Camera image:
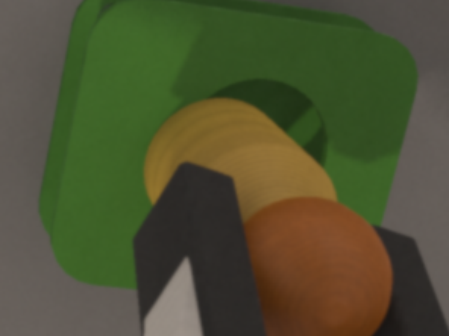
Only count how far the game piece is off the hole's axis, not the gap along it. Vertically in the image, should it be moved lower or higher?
Higher

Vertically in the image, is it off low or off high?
Low

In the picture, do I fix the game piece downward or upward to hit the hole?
Fix it upward in the picture.

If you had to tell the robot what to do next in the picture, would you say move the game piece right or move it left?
I'd say move it right.

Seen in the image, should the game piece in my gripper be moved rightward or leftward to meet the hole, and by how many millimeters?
Rightward, 5.4 mm

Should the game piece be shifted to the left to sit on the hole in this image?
No
